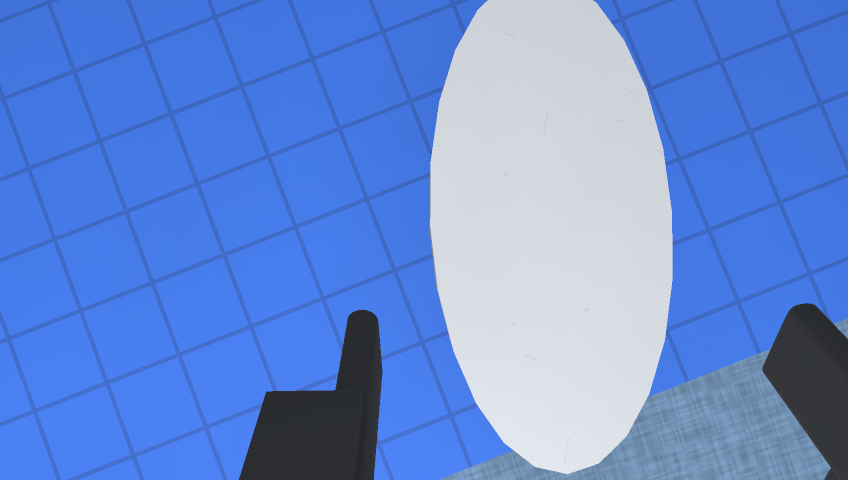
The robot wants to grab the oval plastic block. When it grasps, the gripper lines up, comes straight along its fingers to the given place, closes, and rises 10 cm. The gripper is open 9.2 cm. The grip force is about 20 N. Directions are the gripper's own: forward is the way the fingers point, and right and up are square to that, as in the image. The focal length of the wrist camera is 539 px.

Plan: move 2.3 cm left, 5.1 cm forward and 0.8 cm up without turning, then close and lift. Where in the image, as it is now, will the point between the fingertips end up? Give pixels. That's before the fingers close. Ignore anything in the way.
[465, 205]

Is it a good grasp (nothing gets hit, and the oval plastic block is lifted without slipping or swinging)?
No

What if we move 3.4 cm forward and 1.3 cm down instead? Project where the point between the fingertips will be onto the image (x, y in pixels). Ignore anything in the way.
[542, 292]

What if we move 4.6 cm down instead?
[553, 461]

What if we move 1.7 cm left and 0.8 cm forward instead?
[498, 318]

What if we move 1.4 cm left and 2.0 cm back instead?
[529, 410]
